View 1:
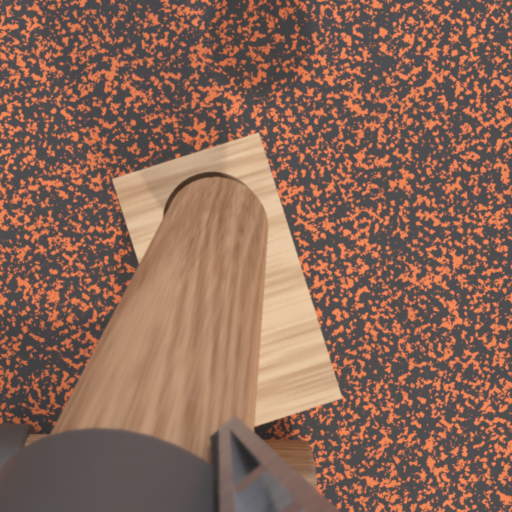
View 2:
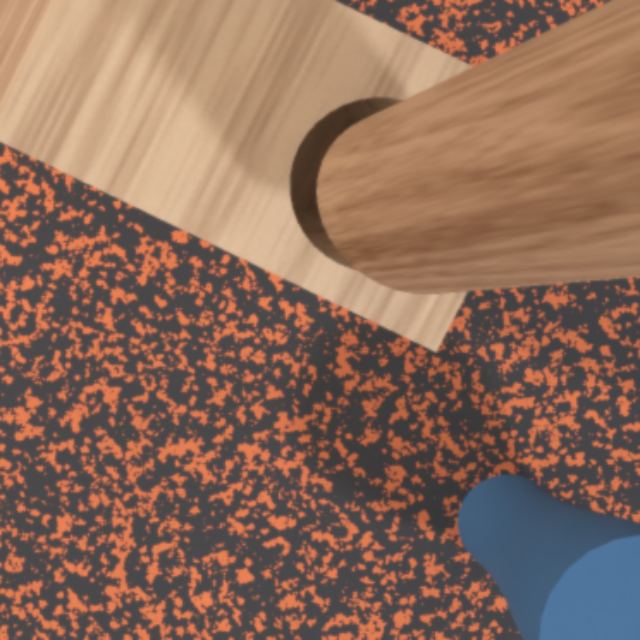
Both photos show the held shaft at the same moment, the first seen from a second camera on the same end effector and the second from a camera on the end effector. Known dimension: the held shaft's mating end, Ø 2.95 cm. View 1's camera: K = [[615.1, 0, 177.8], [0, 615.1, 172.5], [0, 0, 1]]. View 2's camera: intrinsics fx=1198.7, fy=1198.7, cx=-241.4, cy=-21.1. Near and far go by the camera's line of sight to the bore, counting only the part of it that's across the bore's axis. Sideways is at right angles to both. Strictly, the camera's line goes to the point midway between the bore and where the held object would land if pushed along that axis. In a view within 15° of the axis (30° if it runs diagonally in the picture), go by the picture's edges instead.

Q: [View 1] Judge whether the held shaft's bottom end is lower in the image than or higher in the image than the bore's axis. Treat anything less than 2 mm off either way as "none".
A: none
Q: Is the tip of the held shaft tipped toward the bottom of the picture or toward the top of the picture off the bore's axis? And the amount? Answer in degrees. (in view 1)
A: Up, 16 deg
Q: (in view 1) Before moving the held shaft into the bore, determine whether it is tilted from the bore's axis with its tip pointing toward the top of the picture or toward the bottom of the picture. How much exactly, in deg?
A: Up, 16 deg
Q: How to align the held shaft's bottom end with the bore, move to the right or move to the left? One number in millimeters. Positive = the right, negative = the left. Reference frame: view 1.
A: 0
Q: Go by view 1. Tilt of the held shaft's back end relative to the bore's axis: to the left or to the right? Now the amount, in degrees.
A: Left, 10 deg
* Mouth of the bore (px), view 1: [212, 221]
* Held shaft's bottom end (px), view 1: [216, 225]
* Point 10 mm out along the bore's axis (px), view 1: [214, 224]
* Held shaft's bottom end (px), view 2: [411, 201]
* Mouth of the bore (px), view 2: [379, 185]
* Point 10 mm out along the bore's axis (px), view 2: [408, 197]
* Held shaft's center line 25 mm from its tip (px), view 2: [481, 182]
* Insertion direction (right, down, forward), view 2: [0.04, -0.03, 1.00]
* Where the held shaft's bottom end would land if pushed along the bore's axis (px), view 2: [377, 186]
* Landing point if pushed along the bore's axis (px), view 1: [213, 221]
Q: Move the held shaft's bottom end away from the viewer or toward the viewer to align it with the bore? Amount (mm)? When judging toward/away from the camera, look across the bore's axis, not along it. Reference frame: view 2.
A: 0 mm
